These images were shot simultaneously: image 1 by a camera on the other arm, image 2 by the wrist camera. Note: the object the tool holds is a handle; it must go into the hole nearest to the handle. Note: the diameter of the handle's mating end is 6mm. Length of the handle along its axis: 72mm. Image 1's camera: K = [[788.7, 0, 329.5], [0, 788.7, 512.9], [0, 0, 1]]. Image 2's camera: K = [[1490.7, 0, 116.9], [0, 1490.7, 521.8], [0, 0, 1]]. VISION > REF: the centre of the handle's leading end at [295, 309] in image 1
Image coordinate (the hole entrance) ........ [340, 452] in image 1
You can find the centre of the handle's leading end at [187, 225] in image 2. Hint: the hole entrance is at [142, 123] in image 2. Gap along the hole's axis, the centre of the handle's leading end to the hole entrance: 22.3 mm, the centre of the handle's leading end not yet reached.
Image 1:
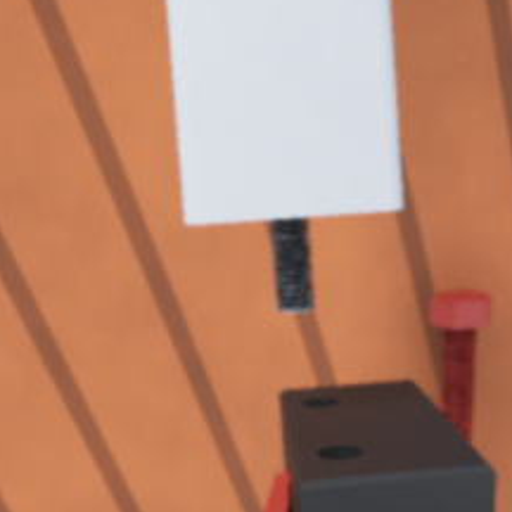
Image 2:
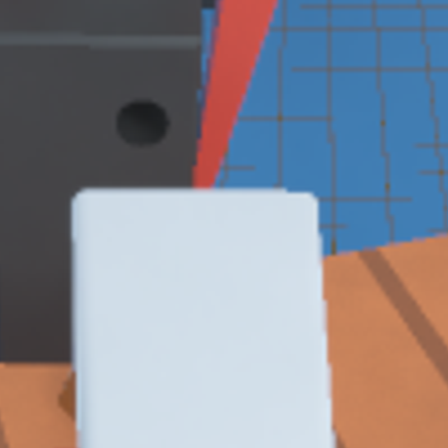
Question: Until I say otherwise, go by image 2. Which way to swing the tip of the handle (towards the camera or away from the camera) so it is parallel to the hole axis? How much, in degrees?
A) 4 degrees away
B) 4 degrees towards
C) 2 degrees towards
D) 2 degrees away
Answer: B
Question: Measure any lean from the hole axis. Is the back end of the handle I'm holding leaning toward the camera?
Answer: Yes.
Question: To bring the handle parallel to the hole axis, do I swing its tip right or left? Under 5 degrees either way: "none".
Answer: none
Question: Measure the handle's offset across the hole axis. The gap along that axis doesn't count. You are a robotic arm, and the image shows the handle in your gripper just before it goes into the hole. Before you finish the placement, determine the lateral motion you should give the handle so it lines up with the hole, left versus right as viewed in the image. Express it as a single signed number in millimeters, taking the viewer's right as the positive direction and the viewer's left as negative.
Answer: -5.4 mm
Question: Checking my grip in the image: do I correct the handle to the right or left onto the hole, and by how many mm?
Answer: Left, 5.4 mm
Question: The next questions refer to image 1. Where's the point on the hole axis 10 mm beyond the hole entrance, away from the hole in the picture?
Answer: [336, 389]
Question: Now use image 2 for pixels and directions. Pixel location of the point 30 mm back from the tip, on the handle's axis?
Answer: [195, 382]
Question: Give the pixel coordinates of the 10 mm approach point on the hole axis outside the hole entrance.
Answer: [142, 168]
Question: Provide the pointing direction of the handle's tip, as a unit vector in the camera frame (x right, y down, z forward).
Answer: [0.00, -0.70, 0.71]
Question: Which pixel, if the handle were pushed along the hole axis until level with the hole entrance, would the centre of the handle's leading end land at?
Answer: [183, 120]
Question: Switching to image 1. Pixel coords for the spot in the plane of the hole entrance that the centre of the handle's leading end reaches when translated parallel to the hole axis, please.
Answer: [305, 456]
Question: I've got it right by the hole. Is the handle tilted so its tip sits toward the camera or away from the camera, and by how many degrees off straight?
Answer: Tip away from the camera, 4°
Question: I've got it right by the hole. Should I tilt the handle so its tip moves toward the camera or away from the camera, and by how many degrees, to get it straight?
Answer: Tip toward the camera, 4°
